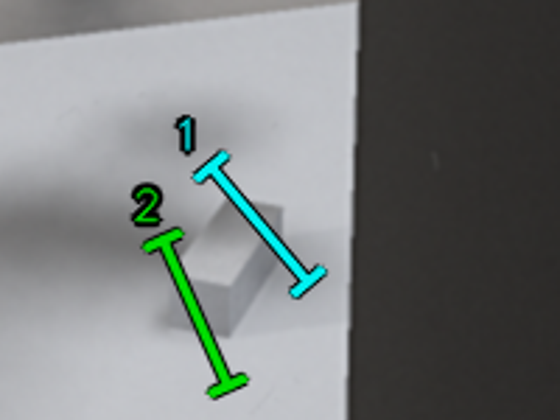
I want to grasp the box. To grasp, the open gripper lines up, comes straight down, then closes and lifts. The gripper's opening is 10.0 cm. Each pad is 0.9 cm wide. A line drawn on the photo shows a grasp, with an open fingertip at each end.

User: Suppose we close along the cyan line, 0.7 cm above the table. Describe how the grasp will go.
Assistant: A finger catches its edge, and pushes it aside.
